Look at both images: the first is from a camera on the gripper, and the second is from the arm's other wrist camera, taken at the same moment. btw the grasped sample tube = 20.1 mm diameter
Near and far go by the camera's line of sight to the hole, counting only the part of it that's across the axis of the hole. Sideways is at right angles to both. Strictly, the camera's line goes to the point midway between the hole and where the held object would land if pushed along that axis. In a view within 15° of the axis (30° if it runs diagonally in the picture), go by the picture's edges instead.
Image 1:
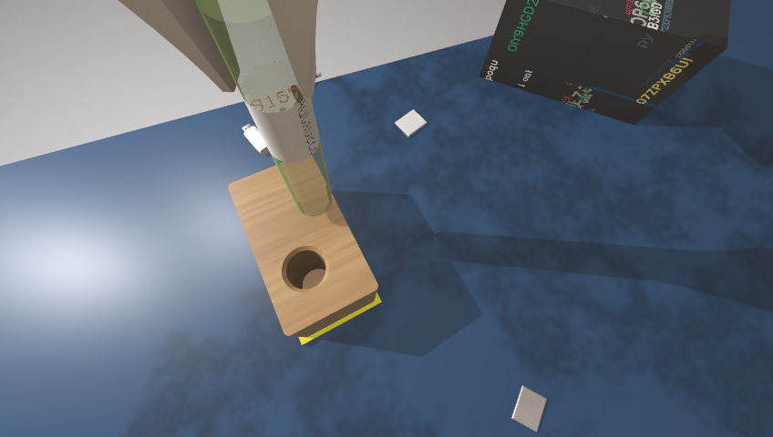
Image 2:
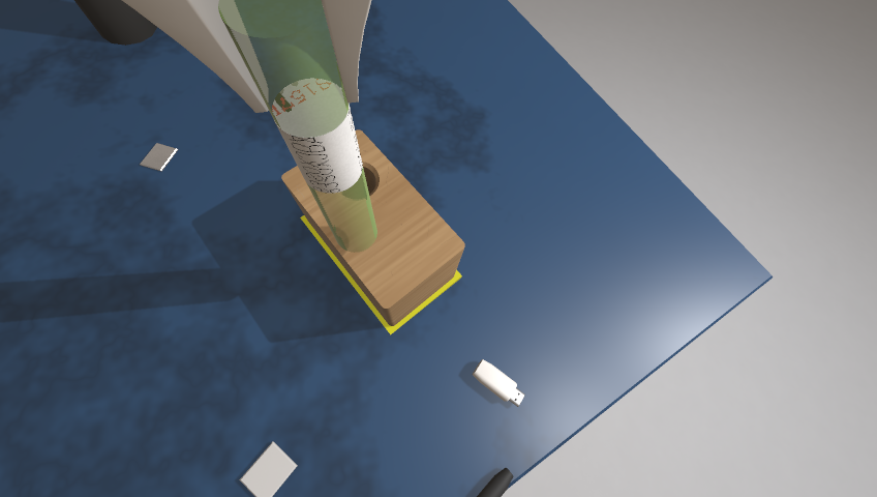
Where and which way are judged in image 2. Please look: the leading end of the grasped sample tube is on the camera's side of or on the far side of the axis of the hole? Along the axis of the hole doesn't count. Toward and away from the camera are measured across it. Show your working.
Image 2: leading end at (356, 233), hole at (356, 180)
Image 1: leading end at (314, 200), hole at (305, 268)
Let g be the gap along the axis, d the offset away from image 2's camera, and s the offset to the right in image 2
s ≈ -7.7 mm
In image 2 it looks -24.8 mm out along the axis: 0.53 g + 0.85 d + 0.03 s = -24.8
In image 1 it looks 26.6 mm out along the axis: 0.27 g - 0.8 d + 0.54 s = 26.6
Solving: g = 9.9 mm, d = -35.1 mm
Final answer: camera's side

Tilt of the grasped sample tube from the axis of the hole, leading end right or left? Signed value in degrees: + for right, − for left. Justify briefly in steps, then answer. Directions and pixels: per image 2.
Leading end at (356, 233)
50 mm back along its center line: (337, 179)
If it were straight, that would be at (337, 179)
The difference has a component of 0.0 px left
At about 2.84 px/mm, that's 0.0 / 2.84 = 0.0 mm
Its back end leans asin(0.0 / 50) = 0° that way
Final answer: 0
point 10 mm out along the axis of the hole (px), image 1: (302, 264)
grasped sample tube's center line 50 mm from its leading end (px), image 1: (297, 151)
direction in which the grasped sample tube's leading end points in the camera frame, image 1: [-0.05, 0.39, 0.92]
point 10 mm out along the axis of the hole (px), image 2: (353, 170)
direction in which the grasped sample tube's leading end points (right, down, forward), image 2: [-0.05, 0.39, 0.92]
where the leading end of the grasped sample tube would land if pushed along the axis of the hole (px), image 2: (359, 241)
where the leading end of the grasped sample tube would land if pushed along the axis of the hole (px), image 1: (316, 207)
